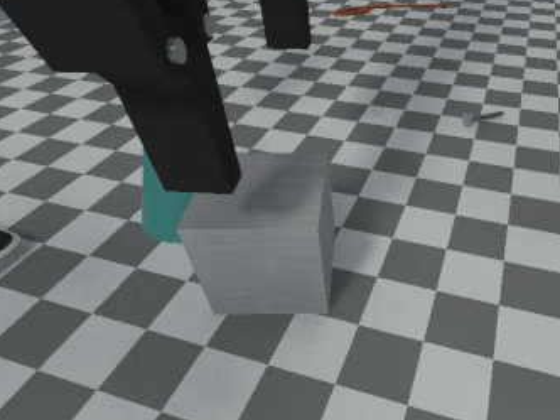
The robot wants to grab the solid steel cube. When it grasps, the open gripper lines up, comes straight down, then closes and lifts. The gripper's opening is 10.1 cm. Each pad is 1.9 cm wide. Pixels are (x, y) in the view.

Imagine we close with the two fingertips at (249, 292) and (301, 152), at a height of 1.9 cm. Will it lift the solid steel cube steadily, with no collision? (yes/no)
yes
